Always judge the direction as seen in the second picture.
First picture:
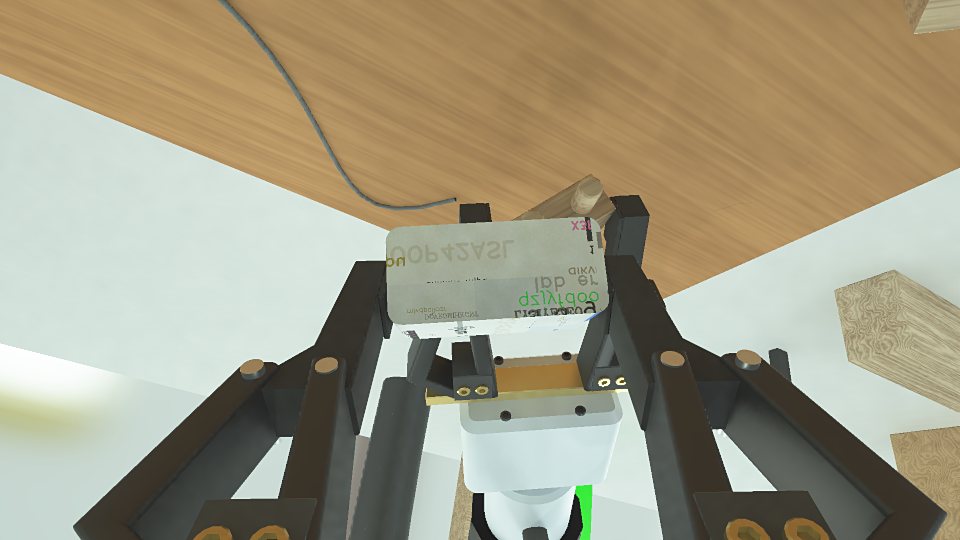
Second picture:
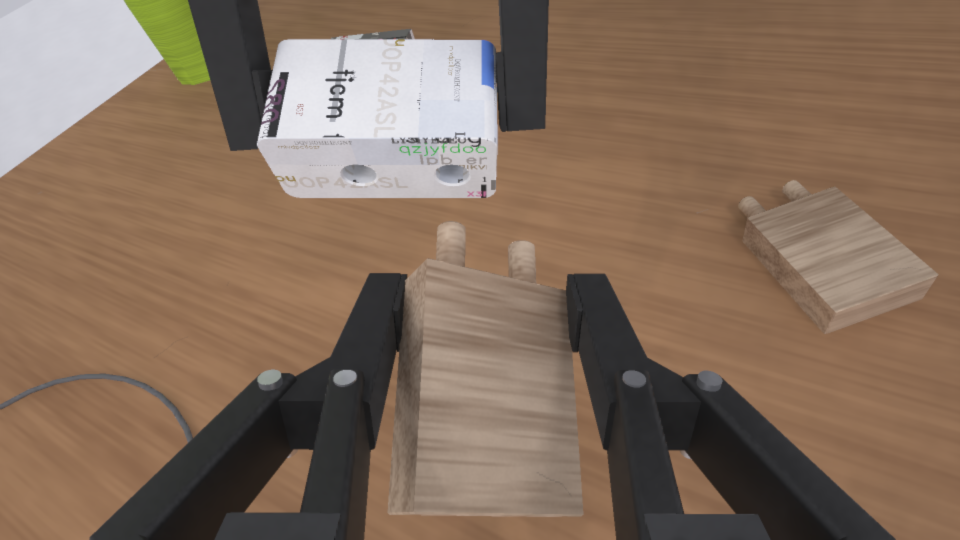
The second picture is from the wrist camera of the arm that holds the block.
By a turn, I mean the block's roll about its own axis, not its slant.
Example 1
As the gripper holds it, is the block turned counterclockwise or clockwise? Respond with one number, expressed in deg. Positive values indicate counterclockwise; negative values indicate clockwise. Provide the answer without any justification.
-28
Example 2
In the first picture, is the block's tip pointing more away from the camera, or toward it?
Toward
